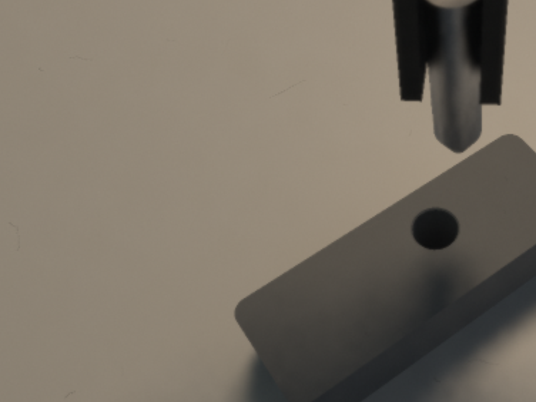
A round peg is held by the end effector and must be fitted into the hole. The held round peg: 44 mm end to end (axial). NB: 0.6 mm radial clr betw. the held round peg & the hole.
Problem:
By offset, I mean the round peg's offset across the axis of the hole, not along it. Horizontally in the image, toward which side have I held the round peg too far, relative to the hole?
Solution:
The right.
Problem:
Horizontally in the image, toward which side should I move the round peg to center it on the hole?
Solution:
The left.
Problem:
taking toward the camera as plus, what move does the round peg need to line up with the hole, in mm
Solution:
+6.4 mm
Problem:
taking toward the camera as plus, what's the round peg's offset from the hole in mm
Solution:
-6.4 mm
